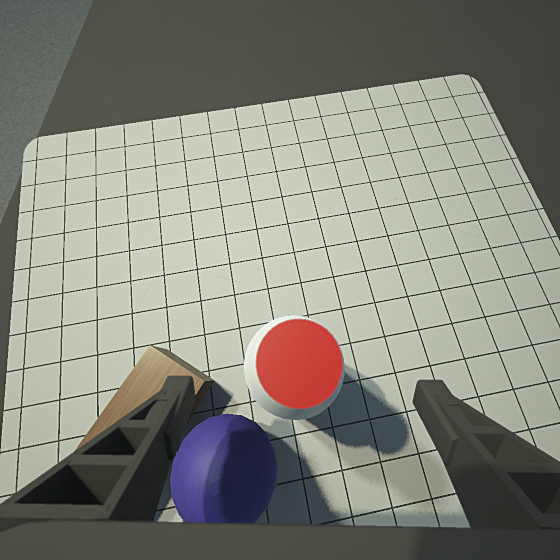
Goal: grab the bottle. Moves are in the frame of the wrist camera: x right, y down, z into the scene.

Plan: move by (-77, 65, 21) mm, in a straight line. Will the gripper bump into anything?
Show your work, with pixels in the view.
Path of the gripper's tip: (304, 389) to (143, 506)
Height above the table: 82 mm to 42 mm
After 88 mm, a finger hits the ball at (260, 502).
Answer: Yes.
